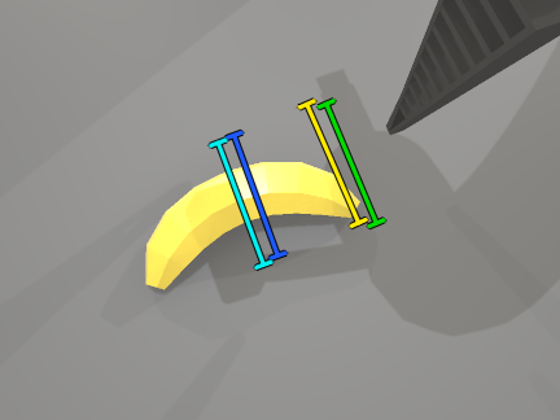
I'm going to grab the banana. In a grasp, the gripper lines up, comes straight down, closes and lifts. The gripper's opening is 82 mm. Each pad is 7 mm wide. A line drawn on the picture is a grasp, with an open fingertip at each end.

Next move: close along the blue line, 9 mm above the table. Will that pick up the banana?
Yes.
